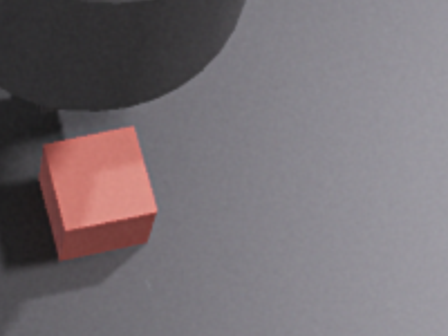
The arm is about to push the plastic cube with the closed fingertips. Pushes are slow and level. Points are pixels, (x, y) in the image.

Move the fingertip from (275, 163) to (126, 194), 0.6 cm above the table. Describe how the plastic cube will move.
It slides along with almost no turn.
